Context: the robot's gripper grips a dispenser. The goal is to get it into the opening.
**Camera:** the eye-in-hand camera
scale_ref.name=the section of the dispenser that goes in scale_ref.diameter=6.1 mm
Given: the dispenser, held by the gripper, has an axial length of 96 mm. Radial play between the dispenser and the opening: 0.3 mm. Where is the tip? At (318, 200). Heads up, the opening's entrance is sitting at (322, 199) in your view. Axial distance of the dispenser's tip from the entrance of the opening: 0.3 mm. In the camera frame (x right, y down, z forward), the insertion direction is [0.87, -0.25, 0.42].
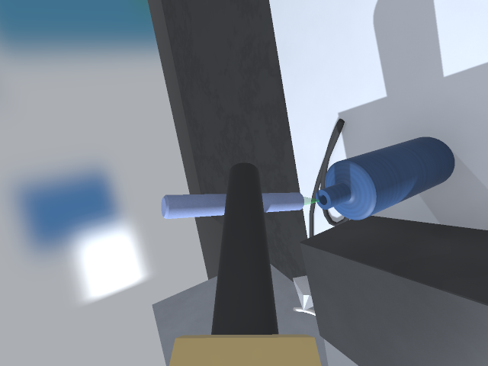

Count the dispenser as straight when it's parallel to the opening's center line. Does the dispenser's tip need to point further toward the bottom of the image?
No
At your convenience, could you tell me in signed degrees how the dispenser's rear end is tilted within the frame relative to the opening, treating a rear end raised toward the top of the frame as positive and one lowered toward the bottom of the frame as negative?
+12°
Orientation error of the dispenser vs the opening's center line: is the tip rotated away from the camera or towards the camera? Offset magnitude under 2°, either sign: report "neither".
away
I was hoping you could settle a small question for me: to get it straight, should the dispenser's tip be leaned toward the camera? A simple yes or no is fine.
Yes
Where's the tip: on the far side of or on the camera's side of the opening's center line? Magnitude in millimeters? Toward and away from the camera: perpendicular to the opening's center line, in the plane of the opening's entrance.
far side, 3.5 mm
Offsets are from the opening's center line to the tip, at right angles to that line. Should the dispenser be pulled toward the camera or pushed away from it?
pulled
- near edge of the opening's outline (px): (326, 198)
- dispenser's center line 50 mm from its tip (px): (252, 203)
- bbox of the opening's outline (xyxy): [318, 194, 327, 205]
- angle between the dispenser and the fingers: 64°
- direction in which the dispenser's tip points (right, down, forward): [0.86, 0.01, 0.52]
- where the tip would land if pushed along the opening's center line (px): (319, 200)
